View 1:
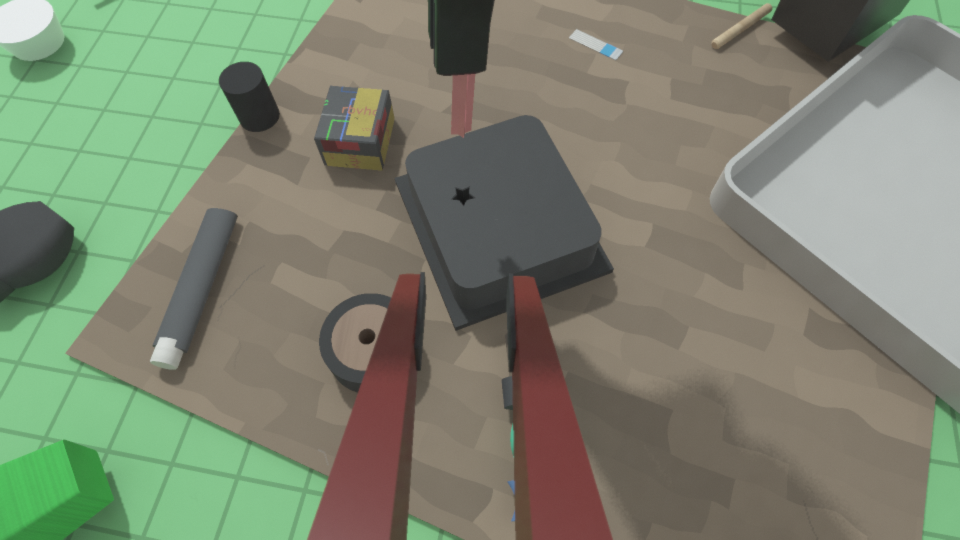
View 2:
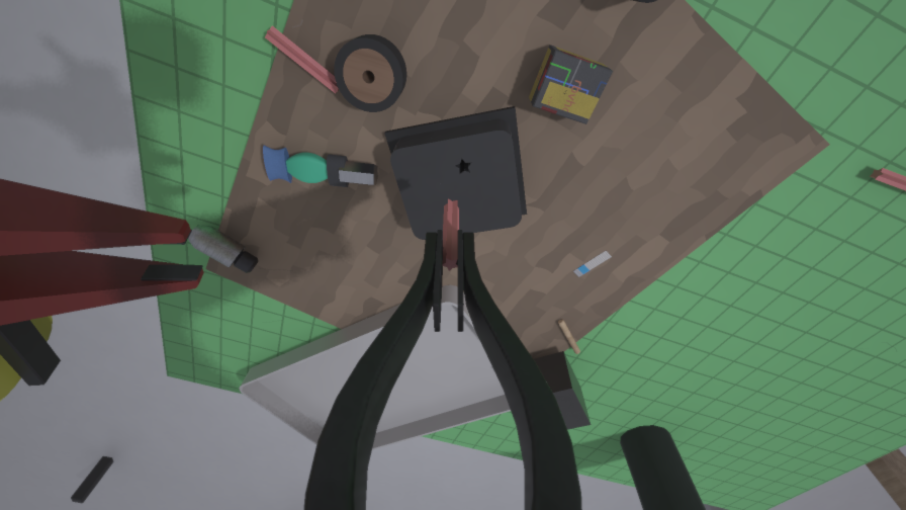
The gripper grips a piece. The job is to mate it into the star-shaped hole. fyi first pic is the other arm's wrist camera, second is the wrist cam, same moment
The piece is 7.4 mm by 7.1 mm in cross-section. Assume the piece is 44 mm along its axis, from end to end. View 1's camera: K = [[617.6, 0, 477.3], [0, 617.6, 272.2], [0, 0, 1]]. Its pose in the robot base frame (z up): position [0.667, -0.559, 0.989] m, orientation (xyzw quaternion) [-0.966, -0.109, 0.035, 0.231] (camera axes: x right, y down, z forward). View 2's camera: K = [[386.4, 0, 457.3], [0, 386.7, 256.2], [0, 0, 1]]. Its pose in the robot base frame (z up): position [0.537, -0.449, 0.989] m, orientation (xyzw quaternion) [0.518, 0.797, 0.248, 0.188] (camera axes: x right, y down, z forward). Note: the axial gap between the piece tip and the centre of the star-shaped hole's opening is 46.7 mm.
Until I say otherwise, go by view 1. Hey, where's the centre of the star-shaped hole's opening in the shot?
(462, 195)
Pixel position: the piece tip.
(460, 130)
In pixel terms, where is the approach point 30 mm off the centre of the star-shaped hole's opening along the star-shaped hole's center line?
(459, 150)
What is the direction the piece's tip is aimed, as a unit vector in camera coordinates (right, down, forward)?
[-0.06, 0.50, 0.86]
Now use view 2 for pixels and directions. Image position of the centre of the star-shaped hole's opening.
(463, 166)
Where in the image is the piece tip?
(451, 204)
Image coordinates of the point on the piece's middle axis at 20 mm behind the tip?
(451, 229)
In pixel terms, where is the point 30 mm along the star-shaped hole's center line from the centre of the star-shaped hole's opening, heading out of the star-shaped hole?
(461, 189)
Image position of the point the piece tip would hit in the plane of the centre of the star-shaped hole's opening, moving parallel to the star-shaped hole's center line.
(456, 166)
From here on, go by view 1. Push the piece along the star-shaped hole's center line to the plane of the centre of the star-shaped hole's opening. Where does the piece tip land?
(464, 203)
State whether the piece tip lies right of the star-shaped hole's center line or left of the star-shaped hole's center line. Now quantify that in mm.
0.6 mm right
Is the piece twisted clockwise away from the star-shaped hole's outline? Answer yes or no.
No
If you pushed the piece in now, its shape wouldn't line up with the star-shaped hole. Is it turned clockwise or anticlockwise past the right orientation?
It's turned anticlockwise past it.
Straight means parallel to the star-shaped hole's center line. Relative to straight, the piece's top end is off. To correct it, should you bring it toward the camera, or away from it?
toward
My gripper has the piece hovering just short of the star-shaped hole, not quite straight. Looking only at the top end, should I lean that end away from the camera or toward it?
Toward the camera.
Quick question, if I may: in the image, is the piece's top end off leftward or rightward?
It is off 5° rightward.
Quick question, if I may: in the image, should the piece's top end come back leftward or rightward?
It should come back 5° leftward.
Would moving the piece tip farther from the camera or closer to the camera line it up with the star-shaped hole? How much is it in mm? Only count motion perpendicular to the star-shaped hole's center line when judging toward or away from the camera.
4.3 mm farther
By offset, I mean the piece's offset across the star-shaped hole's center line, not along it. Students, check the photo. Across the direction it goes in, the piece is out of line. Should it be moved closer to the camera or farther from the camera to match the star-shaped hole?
Farther
